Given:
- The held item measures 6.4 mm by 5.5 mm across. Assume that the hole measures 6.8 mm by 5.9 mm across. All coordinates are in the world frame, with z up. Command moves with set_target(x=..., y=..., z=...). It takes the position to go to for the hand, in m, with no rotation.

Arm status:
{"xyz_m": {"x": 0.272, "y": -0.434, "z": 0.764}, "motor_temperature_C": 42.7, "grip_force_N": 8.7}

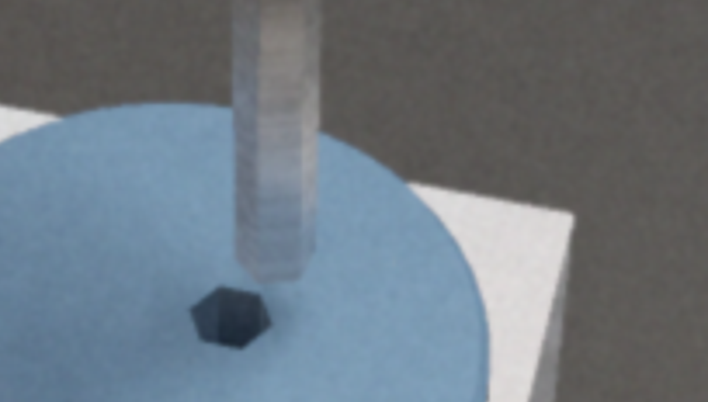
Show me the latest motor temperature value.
42.7 C

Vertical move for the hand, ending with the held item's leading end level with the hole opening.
set_target(x=0.272, y=-0.434, z=0.758)

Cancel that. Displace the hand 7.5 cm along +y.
set_target(x=0.272, y=-0.359, z=0.764)
